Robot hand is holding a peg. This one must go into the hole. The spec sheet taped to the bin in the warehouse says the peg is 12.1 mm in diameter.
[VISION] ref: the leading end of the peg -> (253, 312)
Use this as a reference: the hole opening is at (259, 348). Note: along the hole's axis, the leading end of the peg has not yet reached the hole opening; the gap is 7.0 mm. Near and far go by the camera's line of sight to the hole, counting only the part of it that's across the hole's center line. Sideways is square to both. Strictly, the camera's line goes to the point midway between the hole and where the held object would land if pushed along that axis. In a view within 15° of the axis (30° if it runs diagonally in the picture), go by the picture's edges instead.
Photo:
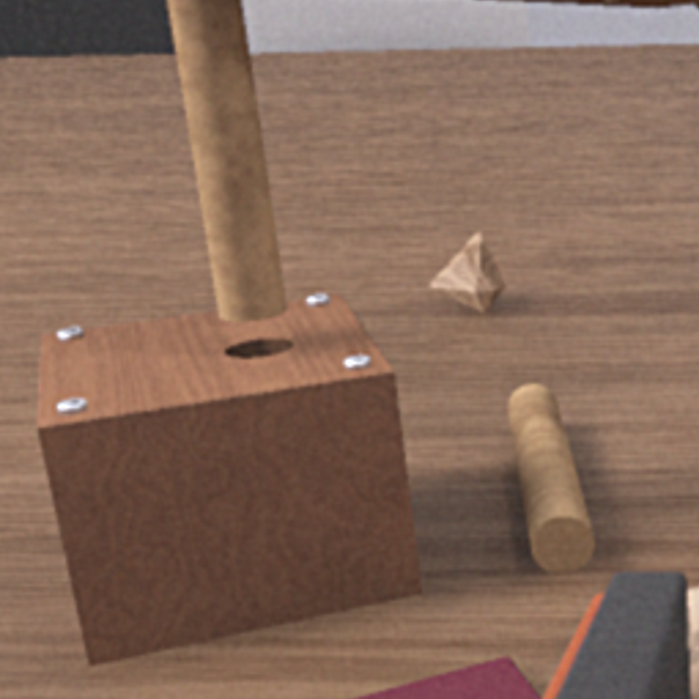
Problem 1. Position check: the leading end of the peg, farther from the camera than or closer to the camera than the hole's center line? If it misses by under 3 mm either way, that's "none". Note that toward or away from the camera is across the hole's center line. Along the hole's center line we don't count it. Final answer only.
none
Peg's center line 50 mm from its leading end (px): (211, 37)
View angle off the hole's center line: 74°
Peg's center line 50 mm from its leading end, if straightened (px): (210, 37)
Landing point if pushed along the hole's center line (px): (259, 348)
